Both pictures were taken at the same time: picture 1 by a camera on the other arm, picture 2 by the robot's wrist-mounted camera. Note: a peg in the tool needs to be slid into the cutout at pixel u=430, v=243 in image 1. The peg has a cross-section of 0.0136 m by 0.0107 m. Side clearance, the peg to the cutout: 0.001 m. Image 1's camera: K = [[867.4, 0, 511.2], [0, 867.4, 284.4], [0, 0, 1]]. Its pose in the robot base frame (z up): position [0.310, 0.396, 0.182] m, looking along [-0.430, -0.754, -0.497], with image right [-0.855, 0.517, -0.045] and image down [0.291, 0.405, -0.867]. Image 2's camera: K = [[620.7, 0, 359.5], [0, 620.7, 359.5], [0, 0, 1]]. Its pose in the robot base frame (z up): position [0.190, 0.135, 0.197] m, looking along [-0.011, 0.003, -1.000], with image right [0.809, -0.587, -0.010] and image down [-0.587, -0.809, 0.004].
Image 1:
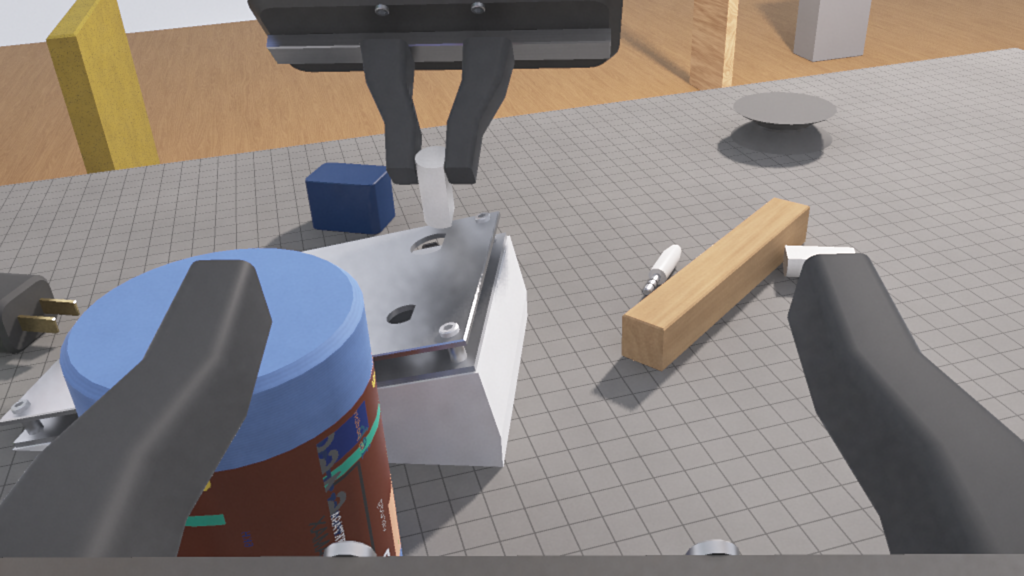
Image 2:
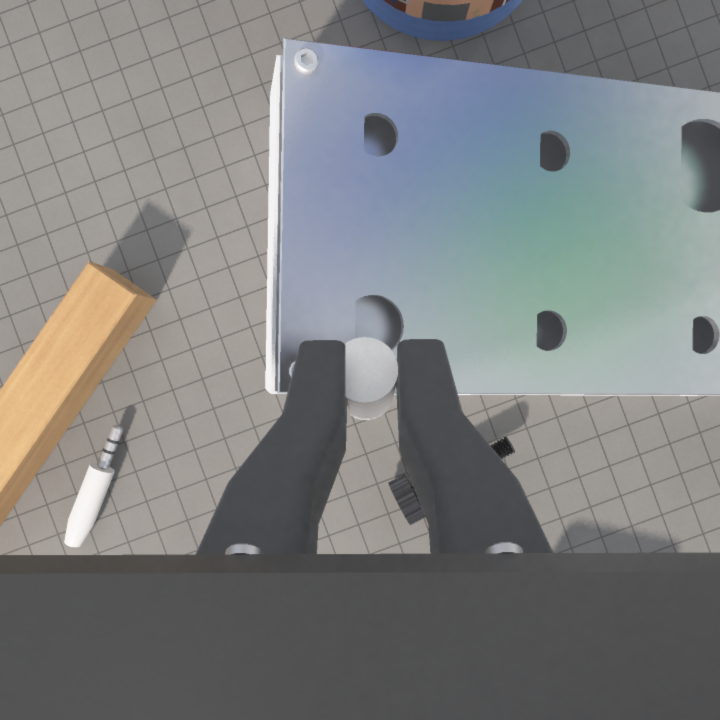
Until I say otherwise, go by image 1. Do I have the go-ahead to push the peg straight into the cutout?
Not yet. Tilt the peg's back end 8° left and 17° to the far side, pivoting on its tip. Shift the peg 7.3 mm left and 15.1 mm to the near side. Then slide it straight in.
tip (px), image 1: [442, 216]
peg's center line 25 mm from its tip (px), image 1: [434, 161]
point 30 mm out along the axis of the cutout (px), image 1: [403, 167]
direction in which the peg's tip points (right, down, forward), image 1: [0.05, 0.73, 0.68]
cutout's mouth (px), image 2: [374, 325]
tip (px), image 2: [366, 392]
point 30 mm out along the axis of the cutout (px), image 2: [408, 319]
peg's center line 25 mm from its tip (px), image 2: [364, 371]
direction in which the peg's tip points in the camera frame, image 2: [0.02, 0.23, 0.97]
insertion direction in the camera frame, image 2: [-0.21, -0.01, 0.98]
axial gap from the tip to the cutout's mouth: 2.3 mm
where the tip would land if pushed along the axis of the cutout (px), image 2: [364, 391]
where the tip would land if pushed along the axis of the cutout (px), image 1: [444, 222]
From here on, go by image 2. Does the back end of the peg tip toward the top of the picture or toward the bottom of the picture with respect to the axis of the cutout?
up
